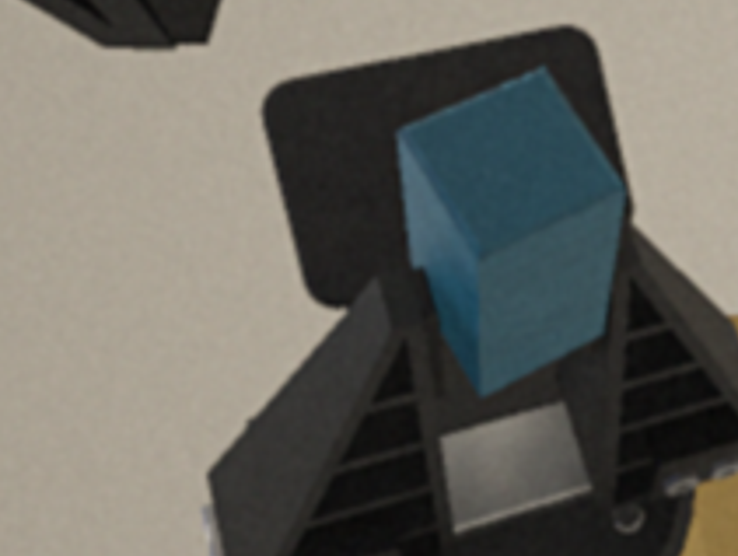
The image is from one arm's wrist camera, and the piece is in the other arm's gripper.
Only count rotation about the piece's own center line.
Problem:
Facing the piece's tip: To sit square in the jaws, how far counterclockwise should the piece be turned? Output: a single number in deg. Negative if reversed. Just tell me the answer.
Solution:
-13
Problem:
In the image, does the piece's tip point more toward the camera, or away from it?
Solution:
toward
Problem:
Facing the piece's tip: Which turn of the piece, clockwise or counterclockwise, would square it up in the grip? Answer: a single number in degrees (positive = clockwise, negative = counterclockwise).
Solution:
13
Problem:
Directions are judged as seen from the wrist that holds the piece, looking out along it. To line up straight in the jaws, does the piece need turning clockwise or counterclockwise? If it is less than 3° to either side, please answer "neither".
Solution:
counterclockwise
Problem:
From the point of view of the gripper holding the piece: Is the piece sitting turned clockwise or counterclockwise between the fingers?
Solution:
clockwise
